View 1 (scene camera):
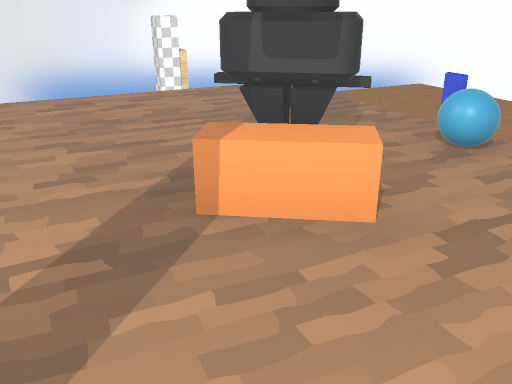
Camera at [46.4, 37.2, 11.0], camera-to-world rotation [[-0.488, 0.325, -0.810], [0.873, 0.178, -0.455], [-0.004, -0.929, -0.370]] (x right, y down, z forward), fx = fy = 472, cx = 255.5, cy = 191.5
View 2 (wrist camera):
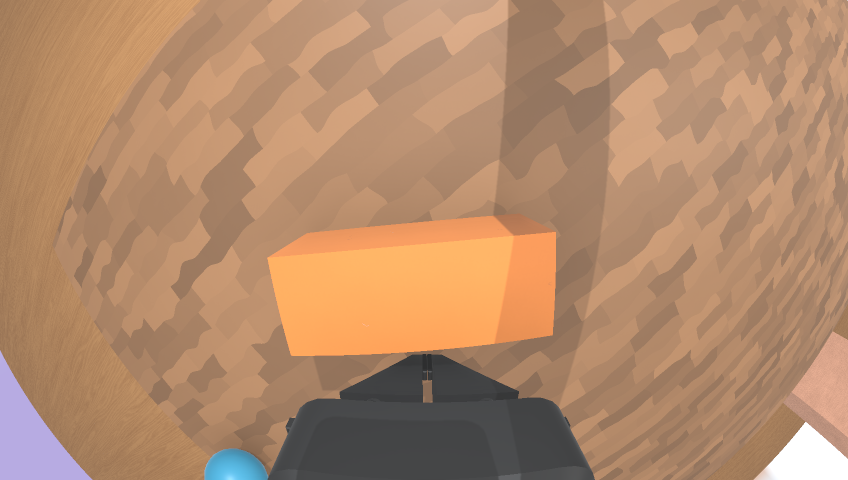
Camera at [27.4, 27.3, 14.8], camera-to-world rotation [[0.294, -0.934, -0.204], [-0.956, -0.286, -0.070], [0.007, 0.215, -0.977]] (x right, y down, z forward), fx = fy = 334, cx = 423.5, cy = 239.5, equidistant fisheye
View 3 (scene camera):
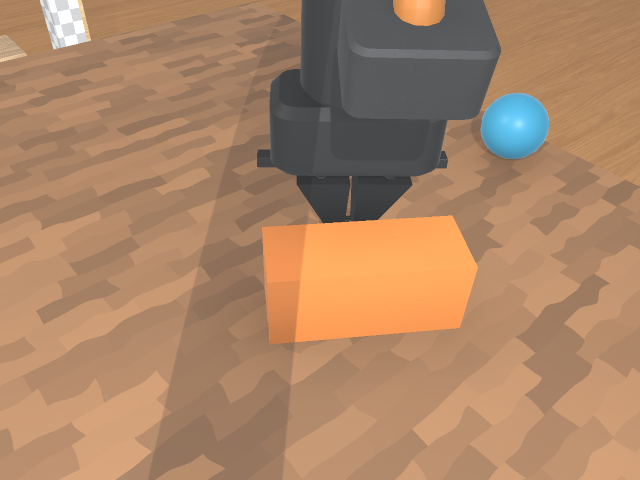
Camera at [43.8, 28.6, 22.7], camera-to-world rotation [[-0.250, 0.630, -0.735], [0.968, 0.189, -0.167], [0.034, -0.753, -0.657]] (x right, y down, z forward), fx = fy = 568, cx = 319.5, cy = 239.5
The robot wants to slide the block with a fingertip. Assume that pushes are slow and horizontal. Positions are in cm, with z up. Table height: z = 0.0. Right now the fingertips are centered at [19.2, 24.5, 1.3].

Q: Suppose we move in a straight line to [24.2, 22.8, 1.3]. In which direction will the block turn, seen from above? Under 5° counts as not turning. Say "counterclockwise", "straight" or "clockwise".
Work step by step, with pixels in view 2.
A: The push goes from [426, 358] to [498, 270].
In view 2, it goes mostly up.
The center of mass is at [415, 280]. Projected to the push's height, it's at [415, 273].
The push's line passes right of the center of mass.
Pushing up, right of the center of mass, turns it counterclockwise.
Answer: counterclockwise

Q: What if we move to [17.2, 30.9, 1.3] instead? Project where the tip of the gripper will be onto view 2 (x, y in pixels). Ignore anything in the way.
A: [291, 353]

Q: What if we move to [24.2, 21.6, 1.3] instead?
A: [523, 278]
